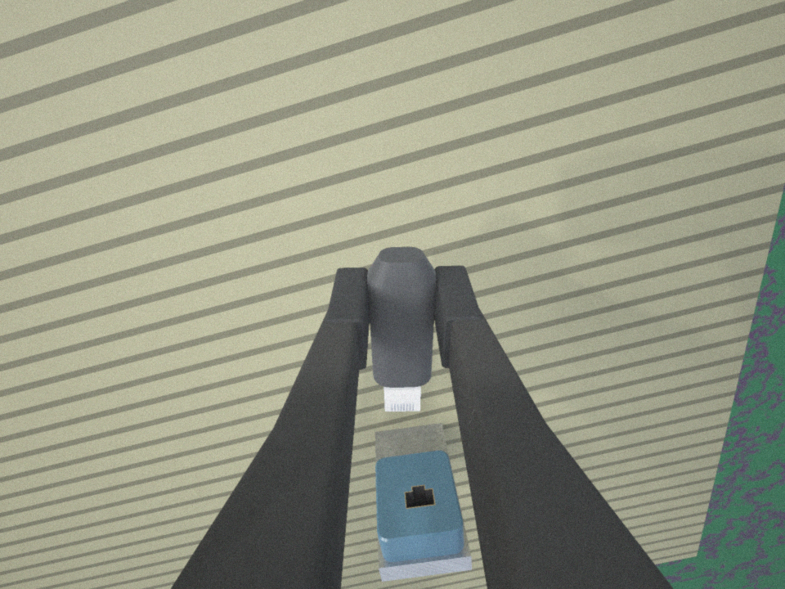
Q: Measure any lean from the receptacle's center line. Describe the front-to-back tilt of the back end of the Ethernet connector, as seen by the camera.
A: Leaning toward the camera

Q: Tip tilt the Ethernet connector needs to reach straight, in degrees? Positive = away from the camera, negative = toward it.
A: -4°

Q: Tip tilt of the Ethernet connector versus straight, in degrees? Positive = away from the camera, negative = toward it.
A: +4°

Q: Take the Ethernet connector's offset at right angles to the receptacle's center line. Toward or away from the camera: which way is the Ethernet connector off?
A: Toward the camera

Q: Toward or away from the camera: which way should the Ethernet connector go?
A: Away from the camera

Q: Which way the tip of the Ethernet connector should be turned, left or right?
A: It should be turned to the right.

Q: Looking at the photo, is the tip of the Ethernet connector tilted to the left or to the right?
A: To the left.

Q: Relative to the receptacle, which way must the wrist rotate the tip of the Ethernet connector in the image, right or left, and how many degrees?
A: Right, 6 degrees

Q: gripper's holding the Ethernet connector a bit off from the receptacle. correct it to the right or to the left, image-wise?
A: to the right

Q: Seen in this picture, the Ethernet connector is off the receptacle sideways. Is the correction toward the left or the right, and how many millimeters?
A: Toward the right, 1 mm

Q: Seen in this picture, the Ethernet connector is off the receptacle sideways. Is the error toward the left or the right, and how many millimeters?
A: Toward the left, 1 mm
